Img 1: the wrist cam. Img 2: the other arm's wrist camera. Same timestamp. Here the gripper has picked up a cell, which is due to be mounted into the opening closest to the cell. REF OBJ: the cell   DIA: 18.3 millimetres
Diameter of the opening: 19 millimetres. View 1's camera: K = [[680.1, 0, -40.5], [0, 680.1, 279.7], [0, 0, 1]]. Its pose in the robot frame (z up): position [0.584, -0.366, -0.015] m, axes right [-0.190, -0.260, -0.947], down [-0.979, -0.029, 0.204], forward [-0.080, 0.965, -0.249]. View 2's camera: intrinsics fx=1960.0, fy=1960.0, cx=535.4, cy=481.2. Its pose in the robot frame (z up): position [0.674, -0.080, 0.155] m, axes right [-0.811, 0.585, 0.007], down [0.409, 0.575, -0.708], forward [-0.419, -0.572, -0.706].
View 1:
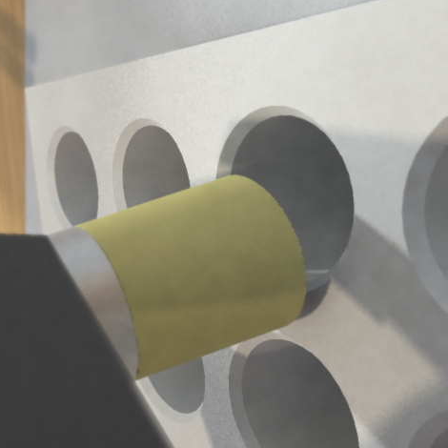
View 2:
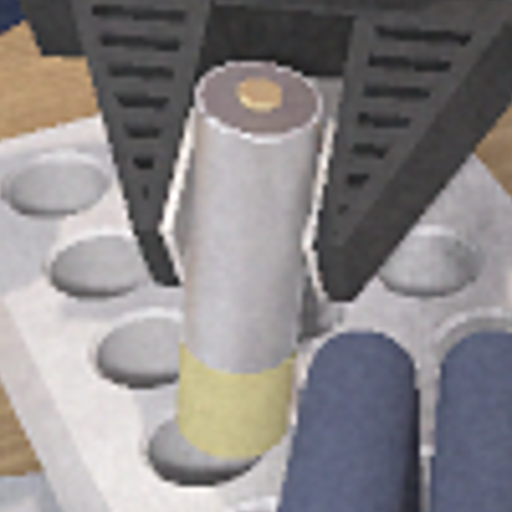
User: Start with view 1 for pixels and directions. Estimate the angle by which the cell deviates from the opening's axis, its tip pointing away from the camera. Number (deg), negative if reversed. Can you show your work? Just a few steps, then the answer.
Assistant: Tip at (253, 251)
10 mm back along its center line: (174, 278)
If it were straight, that would be at (178, 268)
The difference has a component of 6.3 px further from the camera
At about 4.94 px/mm, that's 6.3 / 4.94 = 1.3 mm
Its rear end leans asin(1.3 / 10) = 7° that way, so its tip points nearer to the camera
=> -7
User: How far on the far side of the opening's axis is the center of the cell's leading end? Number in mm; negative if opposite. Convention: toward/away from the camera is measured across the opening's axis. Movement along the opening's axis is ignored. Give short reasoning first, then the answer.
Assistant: View 1: tip at (253, 251), opening at (276, 201)
View 2: tip at (232, 420), opening at (203, 441)
Let g be the gap along the axis, d the offset away from view 1's camera, and s the offset downward in view 1
s ≈ 4.9 mm
In view 1 it looks 3.3 mm out along the axis: 0.77 g + 0.64 d - 0.02 s = 3.3
In view 2 it looks 2.8 mm out along the axis: 0.73 g - 0.6 d + 0.33 s = 2.8
Solving: g = 3.0 mm, d = 1.7 mm
=> 1.7
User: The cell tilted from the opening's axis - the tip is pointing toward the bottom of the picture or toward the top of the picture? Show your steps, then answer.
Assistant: Tip at (253, 251)
10 mm back along its center line: (174, 278)
If it were straight, that would be at (178, 268)
The difference has a component of 9.3 px toward the bottom of the picture
At about 8.94 px/mm, that's 9.3 / 8.94 = 1.0 mm
Its rear end leans asin(1.0 / 10) = 6° that way, so its tip points toward the top of the picture
=> up
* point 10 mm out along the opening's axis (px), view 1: (200, 217)
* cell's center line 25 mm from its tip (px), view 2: (241, 308)
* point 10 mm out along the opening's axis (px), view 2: (196, 397)
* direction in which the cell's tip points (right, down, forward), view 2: [-0.17, 0.68, 0.71]
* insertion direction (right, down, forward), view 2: [-0.01, 0.71, 0.71]
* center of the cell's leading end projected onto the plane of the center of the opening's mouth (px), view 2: (234, 433)
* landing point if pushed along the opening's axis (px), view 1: (275, 246)
